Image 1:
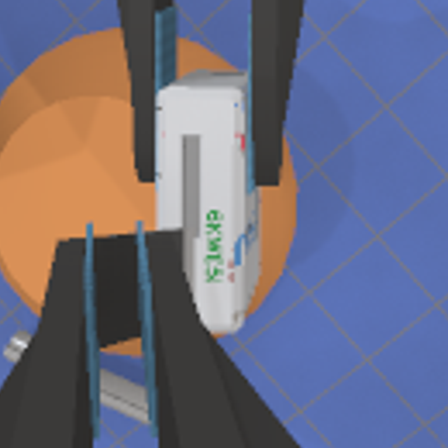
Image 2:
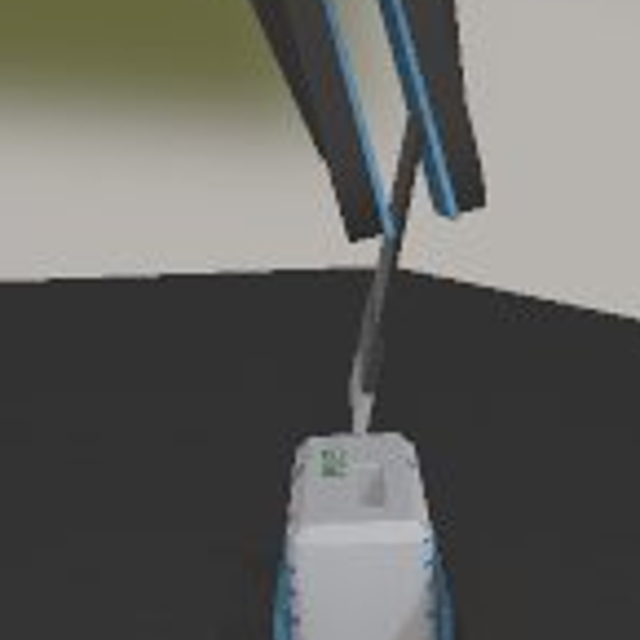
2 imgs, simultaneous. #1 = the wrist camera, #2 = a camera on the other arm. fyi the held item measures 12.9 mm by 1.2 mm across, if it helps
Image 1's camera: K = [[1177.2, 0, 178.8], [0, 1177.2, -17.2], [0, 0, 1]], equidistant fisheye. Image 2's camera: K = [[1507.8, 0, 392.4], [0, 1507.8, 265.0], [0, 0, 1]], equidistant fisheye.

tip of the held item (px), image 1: x=190, y=274
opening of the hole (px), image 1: x=191, y=187
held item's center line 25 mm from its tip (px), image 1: x=112, y=290
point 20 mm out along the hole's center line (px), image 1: x=167, y=218
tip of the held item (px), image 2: x=357, y=407
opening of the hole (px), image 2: x=368, y=483
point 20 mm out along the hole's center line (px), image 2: x=359, y=266
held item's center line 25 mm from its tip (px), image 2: x=407, y=162
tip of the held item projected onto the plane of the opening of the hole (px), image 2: x=360, y=454
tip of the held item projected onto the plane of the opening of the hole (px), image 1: x=195, y=265
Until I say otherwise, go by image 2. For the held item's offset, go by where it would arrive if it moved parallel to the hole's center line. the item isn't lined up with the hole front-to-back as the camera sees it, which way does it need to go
forward, toward the camera
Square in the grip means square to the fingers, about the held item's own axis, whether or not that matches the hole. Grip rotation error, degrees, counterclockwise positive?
-4.8°
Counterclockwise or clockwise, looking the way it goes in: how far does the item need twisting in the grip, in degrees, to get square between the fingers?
counterclockwise, 4.8 degrees
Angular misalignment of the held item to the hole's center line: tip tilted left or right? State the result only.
left
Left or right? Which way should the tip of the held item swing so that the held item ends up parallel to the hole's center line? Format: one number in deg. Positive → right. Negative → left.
+13.1
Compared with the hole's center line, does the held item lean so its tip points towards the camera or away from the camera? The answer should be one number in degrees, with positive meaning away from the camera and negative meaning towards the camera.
+10.0
